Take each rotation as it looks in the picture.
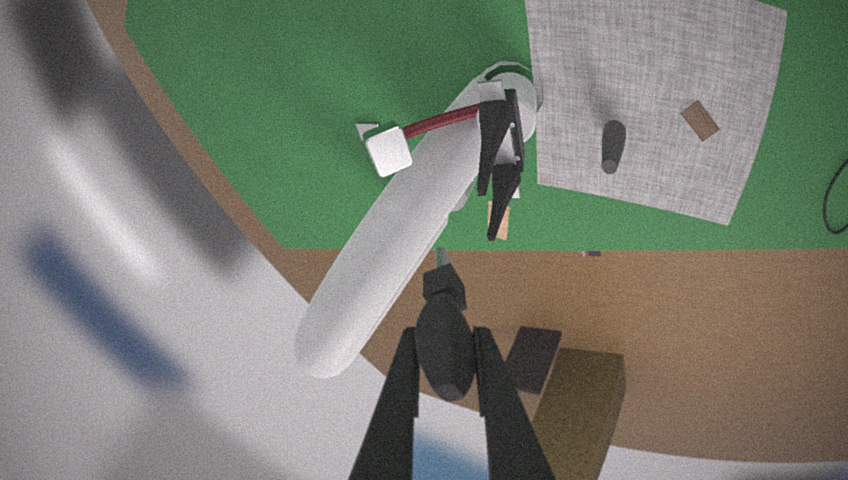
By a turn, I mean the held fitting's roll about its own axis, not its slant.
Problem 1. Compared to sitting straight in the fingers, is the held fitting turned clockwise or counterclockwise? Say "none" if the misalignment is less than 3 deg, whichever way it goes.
counterclockwise
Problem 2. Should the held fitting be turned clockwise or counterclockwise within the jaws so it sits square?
clockwise
